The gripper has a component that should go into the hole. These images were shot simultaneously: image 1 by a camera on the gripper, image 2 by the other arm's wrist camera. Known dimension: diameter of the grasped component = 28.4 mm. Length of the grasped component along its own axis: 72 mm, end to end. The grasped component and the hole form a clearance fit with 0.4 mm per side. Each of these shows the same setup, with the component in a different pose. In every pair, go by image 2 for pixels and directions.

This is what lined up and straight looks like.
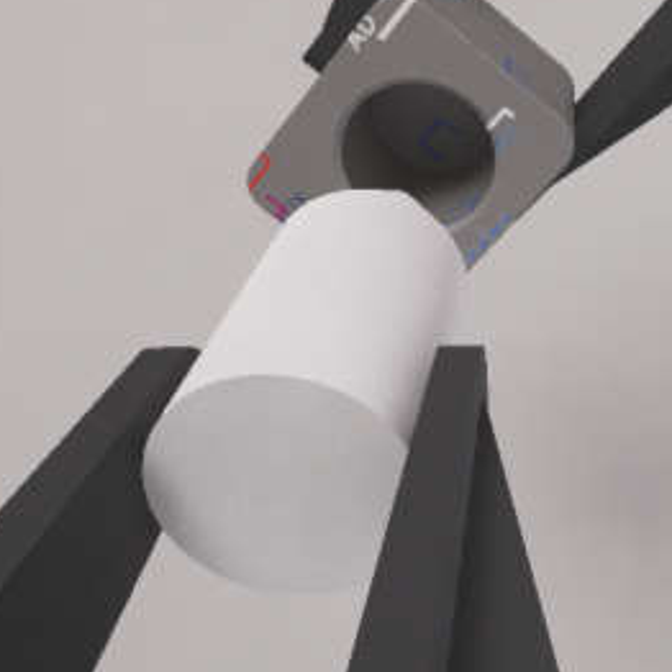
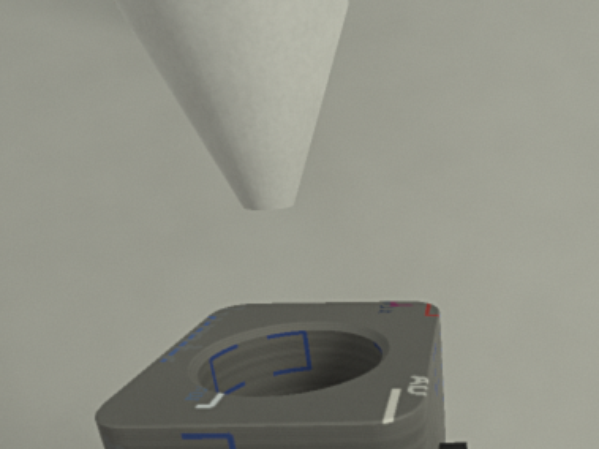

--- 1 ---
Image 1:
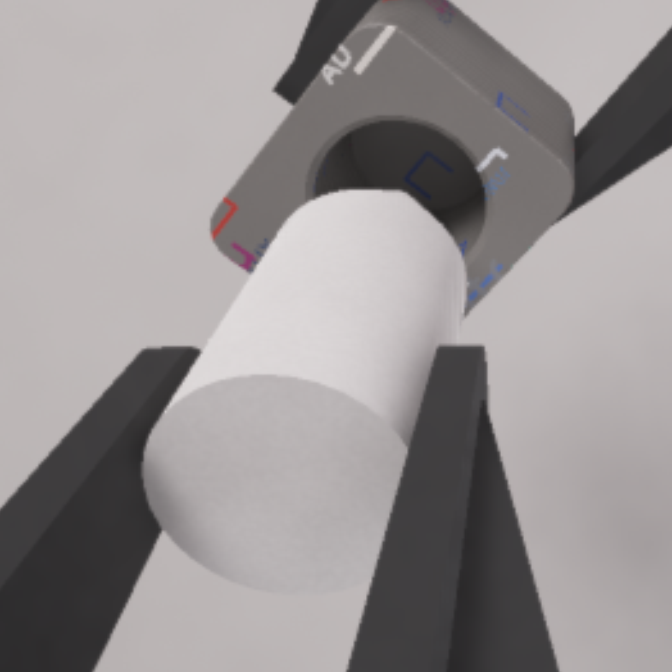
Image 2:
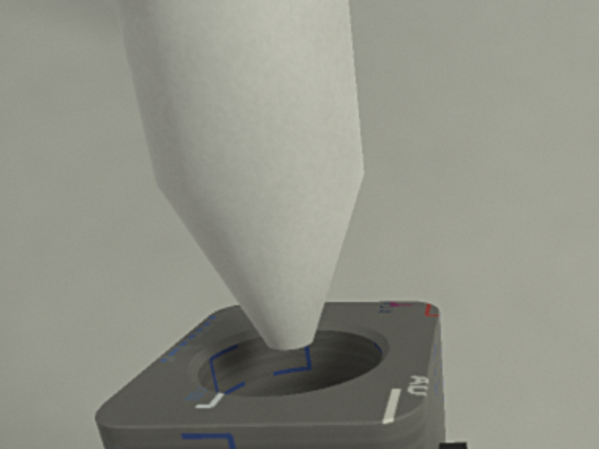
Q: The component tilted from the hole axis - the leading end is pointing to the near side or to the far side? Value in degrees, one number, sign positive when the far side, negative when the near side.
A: 0
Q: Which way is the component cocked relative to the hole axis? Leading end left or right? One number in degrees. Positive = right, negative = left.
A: 0
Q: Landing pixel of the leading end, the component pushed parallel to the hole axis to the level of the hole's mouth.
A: [292, 353]

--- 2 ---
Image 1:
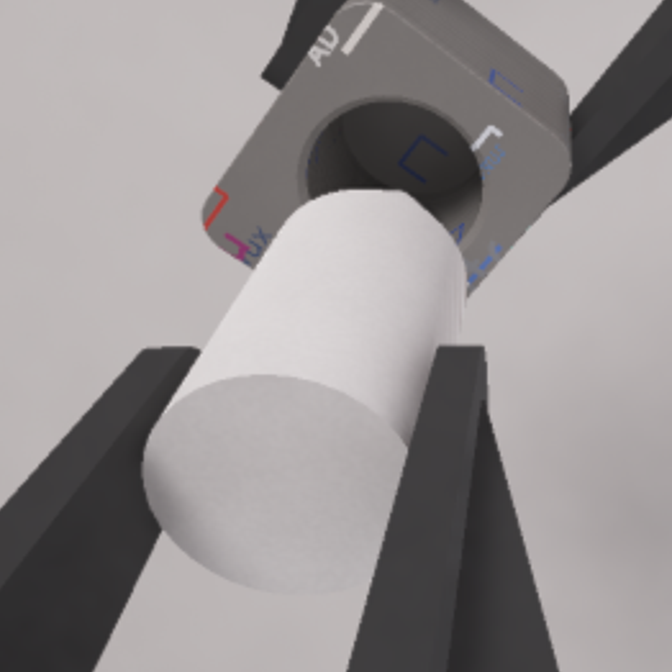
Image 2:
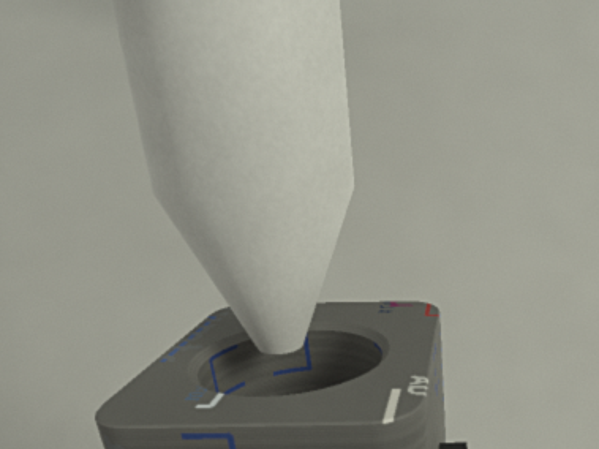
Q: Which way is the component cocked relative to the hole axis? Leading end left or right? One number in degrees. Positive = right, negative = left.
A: -1
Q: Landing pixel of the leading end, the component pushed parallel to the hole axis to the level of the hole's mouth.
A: [281, 347]
